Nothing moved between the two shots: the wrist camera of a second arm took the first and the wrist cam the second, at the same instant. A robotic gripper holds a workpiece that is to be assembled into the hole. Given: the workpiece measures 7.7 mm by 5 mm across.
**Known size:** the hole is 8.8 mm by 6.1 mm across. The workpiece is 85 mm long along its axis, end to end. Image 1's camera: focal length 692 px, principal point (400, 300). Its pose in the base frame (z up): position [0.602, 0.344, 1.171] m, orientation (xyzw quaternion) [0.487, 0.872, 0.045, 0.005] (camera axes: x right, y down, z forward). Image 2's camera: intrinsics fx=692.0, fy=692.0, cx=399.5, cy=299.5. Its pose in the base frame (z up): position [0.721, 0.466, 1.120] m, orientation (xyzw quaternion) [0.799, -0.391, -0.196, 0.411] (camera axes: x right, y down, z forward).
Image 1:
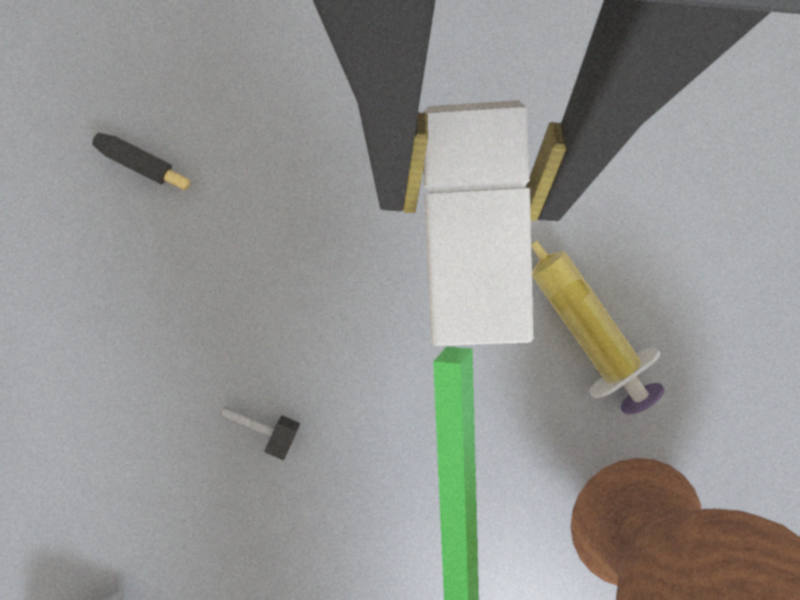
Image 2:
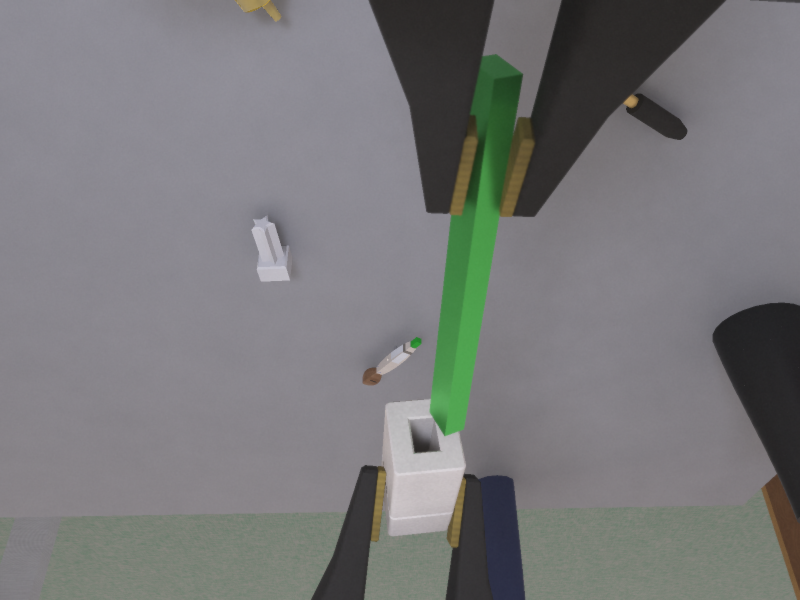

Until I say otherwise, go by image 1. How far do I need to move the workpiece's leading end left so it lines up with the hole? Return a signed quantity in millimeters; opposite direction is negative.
-4.9
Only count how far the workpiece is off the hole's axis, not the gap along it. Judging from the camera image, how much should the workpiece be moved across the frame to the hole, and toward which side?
4.9 mm toward the right
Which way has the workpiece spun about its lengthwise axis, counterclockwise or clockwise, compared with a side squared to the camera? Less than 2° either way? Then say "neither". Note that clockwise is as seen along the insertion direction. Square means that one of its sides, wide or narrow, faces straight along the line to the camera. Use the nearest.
counterclockwise
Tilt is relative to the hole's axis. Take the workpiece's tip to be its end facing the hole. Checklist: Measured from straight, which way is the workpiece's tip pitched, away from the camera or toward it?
The tip is pitched 8° toward the camera.
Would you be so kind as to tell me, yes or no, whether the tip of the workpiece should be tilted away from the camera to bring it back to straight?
Yes
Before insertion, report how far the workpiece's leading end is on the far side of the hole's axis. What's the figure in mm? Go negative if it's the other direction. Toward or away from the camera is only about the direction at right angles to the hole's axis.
0.8
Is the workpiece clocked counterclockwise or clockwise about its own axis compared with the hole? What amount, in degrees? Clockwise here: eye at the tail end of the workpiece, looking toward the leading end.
counterclockwise, 17°
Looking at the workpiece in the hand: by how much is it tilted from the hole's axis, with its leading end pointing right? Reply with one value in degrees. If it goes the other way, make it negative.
1
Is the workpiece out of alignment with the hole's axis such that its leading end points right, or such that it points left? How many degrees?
right, 1°
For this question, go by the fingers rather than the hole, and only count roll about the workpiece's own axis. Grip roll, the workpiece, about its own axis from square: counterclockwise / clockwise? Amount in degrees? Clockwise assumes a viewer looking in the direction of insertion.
counterclockwise, 24°
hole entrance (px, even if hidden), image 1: (480, 332)
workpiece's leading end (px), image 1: (453, 354)
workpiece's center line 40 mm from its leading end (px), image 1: (460, 544)
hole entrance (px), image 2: (424, 433)
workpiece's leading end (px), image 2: (446, 420)
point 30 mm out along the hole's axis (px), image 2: (436, 361)
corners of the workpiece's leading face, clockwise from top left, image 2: (429, 411), (448, 405), (463, 429), (444, 436)
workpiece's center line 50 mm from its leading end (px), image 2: (469, 251)
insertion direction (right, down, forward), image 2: [-0.05, 0.64, 0.77]
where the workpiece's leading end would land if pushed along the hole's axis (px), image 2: (444, 429)
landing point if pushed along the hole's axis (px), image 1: (452, 332)
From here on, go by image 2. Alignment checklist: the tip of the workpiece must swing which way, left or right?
left
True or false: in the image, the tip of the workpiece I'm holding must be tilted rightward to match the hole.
False
